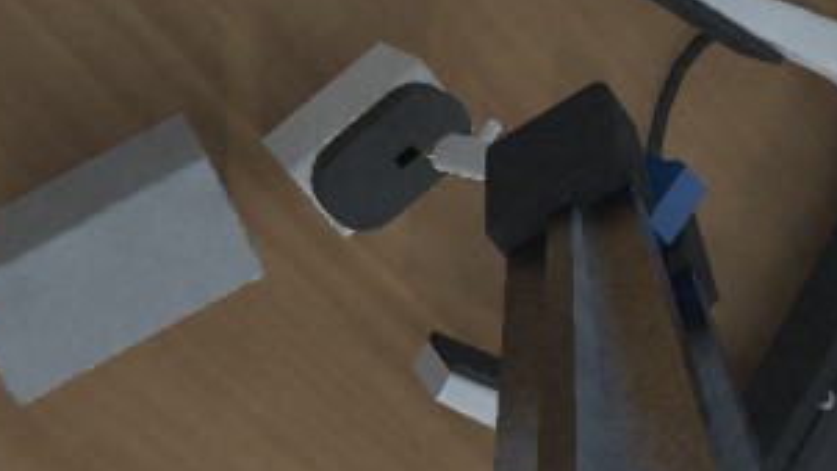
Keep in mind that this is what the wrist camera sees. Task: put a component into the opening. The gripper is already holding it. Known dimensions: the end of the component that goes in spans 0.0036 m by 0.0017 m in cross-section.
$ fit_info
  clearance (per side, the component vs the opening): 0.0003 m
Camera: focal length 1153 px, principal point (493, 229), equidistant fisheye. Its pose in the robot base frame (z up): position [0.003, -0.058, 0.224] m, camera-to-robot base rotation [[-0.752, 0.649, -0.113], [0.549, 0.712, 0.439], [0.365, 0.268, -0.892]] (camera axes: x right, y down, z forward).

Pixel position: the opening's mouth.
(407, 156)
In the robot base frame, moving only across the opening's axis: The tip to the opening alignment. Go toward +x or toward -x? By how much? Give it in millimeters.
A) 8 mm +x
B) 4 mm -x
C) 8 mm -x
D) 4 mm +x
D
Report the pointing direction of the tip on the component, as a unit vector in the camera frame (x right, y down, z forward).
[-0.45, -0.15, 0.88]
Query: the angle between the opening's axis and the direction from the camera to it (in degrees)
21°
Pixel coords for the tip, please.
(435, 149)
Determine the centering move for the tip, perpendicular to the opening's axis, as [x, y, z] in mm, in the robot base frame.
[3.8, 0.2, 0.0]
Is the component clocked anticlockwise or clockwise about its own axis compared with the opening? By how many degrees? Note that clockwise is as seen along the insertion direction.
Hard to tell from this view: probably between 6° clockwise and 27° anticlockwise. A closer look or another angle would help.
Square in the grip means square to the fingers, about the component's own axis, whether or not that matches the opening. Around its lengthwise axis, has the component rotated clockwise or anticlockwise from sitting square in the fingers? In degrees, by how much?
Hard to tell from this view: somewhere between 14° clockwise and 19° anticlockwise. I'd look again from closer, or from another side.
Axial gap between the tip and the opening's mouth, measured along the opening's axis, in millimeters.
6 mm
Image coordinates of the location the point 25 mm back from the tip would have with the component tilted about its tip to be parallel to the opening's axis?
(489, 183)
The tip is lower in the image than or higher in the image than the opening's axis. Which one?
higher
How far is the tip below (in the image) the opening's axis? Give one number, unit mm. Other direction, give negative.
-2
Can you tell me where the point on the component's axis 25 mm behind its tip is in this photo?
(502, 164)
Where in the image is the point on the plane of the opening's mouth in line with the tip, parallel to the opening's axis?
(423, 141)
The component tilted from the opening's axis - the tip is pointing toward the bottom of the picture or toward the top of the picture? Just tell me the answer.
down
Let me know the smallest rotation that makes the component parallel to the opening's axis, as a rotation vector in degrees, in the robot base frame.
[-2, 8, 0]
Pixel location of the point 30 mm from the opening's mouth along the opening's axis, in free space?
(467, 199)
